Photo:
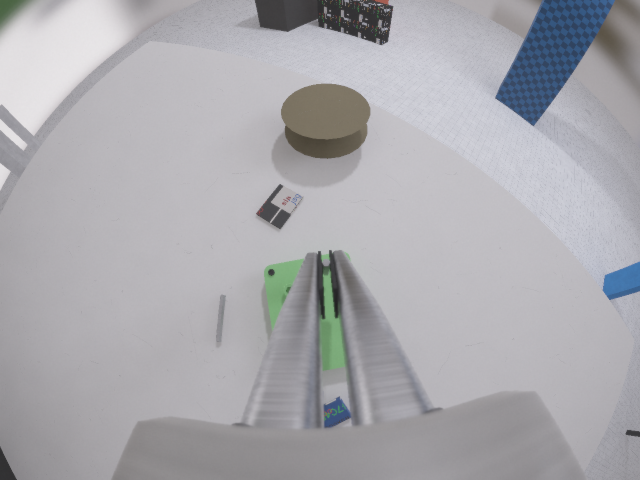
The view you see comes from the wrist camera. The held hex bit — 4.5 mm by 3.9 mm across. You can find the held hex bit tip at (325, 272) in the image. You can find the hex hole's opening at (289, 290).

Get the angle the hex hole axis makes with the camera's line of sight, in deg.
12°
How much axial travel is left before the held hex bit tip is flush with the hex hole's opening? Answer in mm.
Unclear when looking along the axis: about 0 to 16 mm. A look from the side would settle it.
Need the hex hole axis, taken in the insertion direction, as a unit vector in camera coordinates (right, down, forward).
[0.03, 0.34, 0.94]
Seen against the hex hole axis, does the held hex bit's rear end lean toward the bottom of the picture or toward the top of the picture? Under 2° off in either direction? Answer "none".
Down
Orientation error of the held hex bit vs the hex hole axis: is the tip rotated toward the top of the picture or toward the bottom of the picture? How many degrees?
Up, 4°
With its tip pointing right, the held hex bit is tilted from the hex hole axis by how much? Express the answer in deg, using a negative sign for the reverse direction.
-1
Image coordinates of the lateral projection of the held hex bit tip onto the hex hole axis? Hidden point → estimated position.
(289, 290)
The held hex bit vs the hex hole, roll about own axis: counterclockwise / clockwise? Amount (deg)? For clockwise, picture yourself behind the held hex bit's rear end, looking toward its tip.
Unclear from this view: probably between 22° clockwise and 12° counterclockwise. A closer look or another angle would help.
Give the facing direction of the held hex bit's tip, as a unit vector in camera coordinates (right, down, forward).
[0.02, 0.27, 0.96]
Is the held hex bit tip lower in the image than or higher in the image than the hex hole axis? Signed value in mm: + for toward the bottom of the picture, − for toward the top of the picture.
-11.2
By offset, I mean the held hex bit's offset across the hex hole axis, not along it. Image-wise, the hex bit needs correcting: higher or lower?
Lower
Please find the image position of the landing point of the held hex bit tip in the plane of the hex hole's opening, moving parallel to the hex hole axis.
(325, 273)
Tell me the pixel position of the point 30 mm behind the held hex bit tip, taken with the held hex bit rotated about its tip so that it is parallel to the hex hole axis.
(325, 260)
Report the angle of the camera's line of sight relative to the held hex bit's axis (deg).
8°
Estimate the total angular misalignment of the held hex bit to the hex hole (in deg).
4°
